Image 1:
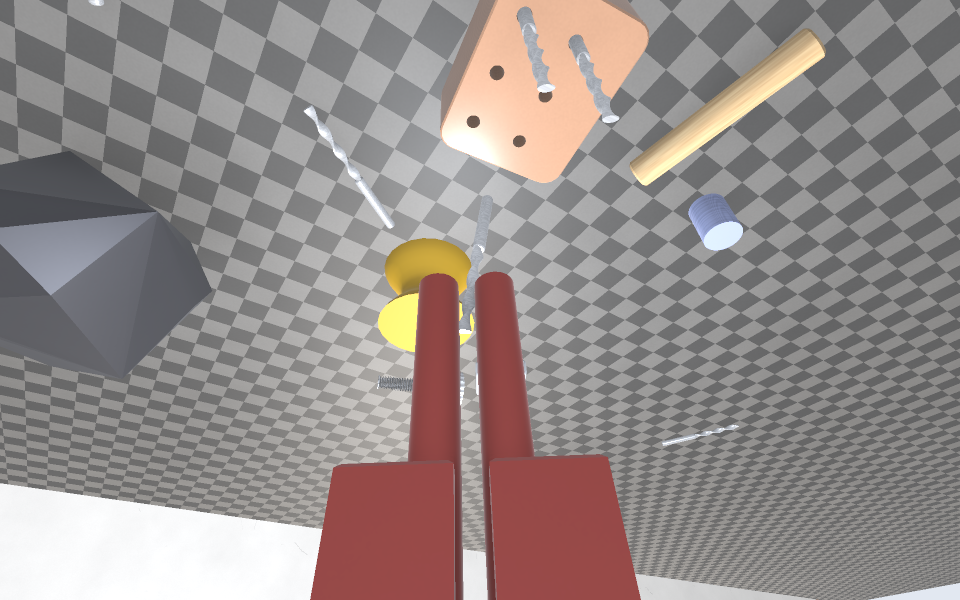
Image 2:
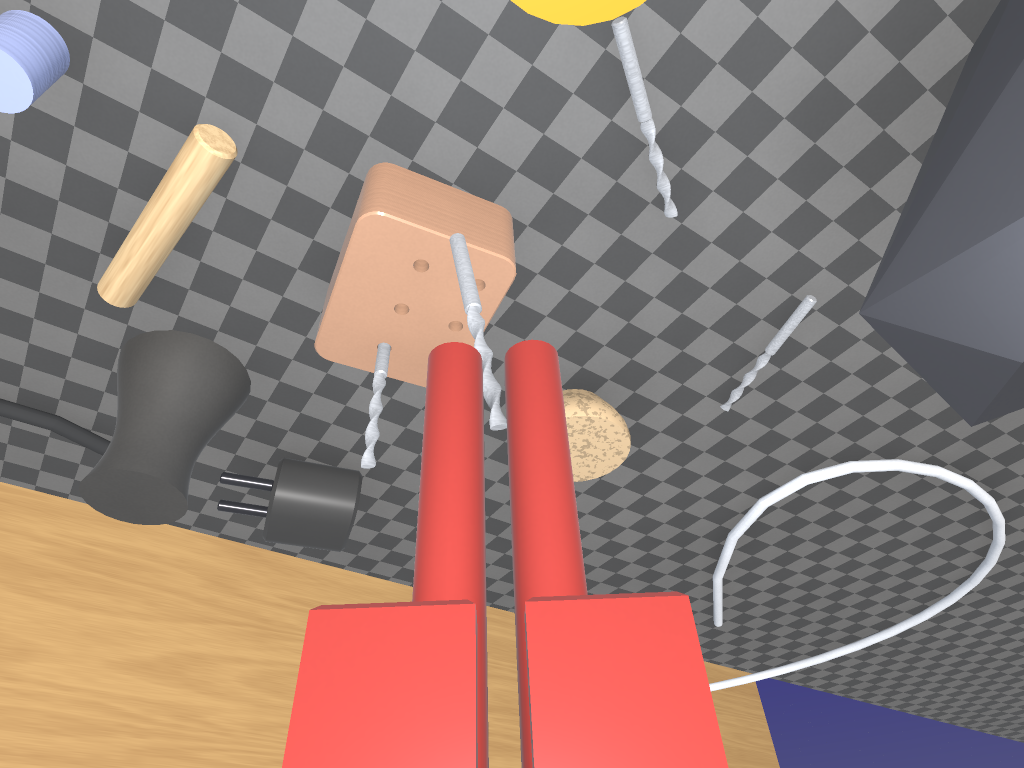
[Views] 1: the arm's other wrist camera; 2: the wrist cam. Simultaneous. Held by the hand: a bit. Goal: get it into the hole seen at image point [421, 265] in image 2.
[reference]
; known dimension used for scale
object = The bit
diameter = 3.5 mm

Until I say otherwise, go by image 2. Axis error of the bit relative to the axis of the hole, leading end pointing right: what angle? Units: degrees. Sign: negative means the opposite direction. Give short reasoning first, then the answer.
Leading end at (457, 238)
50 mm back along its center line: (496, 411)
If it were straight, that would be at (451, 408)
The difference has a component of 45.3 px right
At about 5.85 px/mm, that's 45.3 / 5.85 = 7.7 mm
Its tail end leans asin(7.7 / 50) = 9° that way, so its leading end points left
So: -9

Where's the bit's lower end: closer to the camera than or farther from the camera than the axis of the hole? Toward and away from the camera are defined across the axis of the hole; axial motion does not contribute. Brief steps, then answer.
Image 2: leading end at (457, 238), hole at (421, 265)
Image 1: leading end at (487, 199), hole at (519, 141)
Let g be the gap along the axis, d the offset away from image 2's camera, and s the offset to the right in image 2
s ≈ 7.9 mm
In image 2 it looks -6.8 mm out along the axis: 0.6 g + 0.8 d - 0.03 s = -6.8
In image 1 it looks 14.6 mm out along the axis: 0.51 g - 0.81 d - 0.3 s = 14.6
Solving: g = 9.2 mm, d = -15.1 mm
So: closer

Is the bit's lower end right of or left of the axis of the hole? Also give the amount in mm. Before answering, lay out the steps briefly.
Leading end at (457, 238), hole at (421, 265)
Gap along the axis ≈ 9.3 mm
Pushed straight in, it lands at (457, 215)
Its miss has a component of 33.3 px right
Scale that way ≈ 4.21 px/mm
Offset = 33.3 / 4.21 = 7.9 mm
So: right, 7.9 mm

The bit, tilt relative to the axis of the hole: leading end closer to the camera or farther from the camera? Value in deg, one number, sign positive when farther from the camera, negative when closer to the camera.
-1

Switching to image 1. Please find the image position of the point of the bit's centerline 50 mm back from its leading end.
(466, 320)

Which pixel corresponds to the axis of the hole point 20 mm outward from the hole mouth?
(526, 179)

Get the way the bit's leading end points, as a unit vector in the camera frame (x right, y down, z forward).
[0.11, -0.72, 0.69]

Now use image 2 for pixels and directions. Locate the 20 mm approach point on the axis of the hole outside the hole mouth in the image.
(416, 319)

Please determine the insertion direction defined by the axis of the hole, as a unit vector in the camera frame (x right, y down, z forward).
[-0.04, -0.72, 0.69]

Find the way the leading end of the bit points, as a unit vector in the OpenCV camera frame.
[-0.19, -0.73, 0.65]

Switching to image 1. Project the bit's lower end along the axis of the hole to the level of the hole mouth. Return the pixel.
(486, 181)
